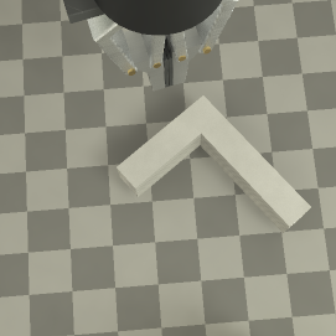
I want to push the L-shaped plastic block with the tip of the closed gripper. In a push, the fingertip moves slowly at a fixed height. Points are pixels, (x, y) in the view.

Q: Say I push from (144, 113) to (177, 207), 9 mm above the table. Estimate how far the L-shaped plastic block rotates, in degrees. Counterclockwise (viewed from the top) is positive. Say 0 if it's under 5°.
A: 39
